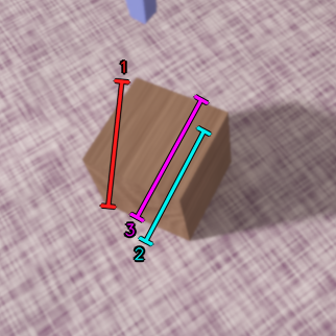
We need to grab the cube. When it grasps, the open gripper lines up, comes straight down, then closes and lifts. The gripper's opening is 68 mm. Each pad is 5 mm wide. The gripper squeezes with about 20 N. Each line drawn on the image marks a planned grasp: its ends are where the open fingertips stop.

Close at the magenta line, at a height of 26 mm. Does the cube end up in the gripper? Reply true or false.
true
